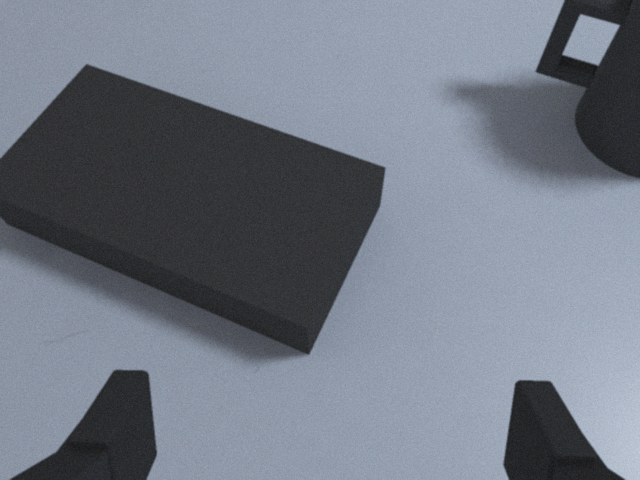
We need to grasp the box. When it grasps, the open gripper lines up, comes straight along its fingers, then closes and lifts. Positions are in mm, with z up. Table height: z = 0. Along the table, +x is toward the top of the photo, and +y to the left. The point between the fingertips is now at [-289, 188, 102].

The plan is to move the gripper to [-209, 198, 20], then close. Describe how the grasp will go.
A finger hits the box on the way in.

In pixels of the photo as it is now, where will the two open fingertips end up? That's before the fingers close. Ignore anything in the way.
[207, 268] and [400, 273]

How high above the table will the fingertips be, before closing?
20 mm

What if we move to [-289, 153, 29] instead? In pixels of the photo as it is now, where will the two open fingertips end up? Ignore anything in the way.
[309, 466] and [552, 473]

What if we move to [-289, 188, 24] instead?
[211, 468] and [447, 475]

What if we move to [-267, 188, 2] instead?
[225, 420] and [431, 425]

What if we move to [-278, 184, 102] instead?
[174, 368] and [515, 377]
